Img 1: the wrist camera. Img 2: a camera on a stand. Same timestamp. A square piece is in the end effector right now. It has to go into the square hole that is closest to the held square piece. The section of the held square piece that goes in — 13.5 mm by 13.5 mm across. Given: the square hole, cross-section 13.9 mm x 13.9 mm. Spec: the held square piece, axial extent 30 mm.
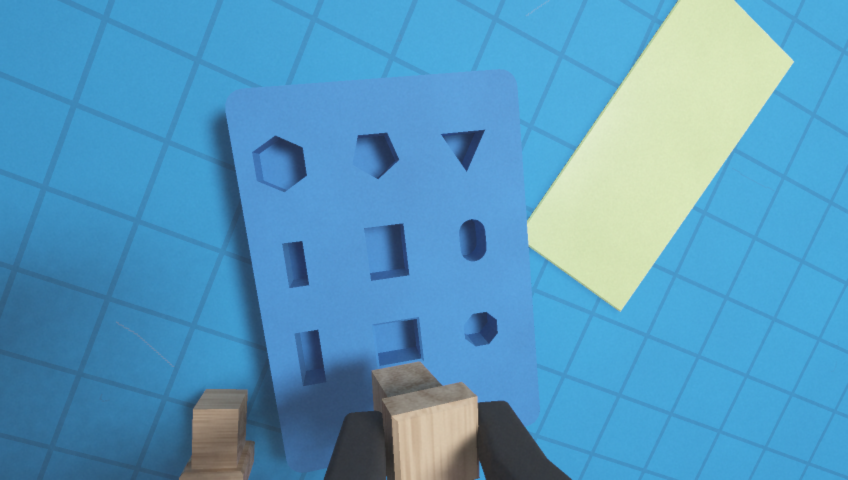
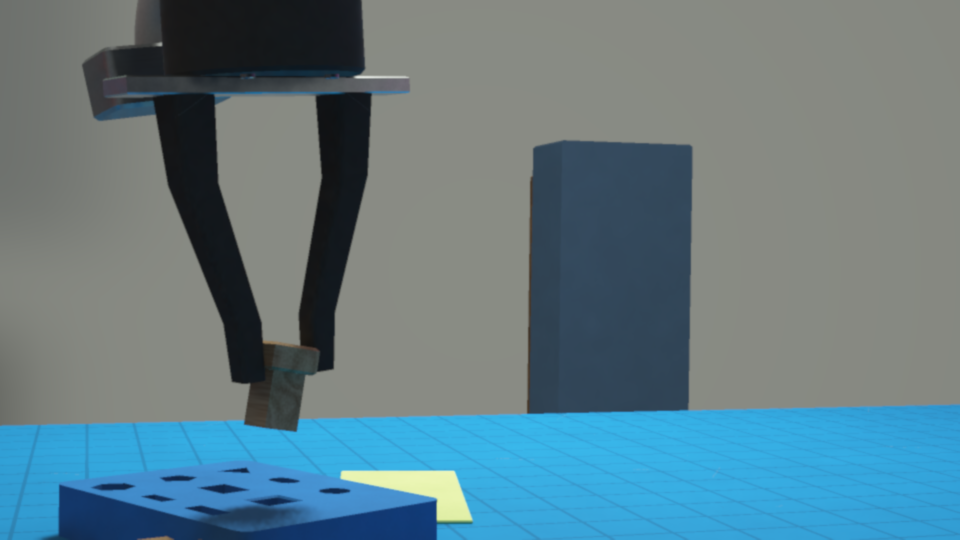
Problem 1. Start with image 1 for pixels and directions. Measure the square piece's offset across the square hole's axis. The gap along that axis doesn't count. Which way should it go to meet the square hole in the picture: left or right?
Right
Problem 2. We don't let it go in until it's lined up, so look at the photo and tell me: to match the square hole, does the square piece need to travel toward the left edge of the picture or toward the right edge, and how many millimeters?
Toward the right edge, 4 mm
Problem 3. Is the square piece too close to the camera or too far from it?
Too far
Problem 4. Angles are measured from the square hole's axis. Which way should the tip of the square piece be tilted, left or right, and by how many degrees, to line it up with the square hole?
Right, 10 degrees
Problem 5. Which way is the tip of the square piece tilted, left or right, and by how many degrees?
Left, 10 degrees
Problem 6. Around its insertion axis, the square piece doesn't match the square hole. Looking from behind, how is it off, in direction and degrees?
Clockwise by 4°
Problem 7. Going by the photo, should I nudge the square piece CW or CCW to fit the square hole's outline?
Nudge it 4° CCW.
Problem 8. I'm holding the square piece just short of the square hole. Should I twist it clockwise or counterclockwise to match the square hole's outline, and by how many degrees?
Counterclockwise, 4 degrees.
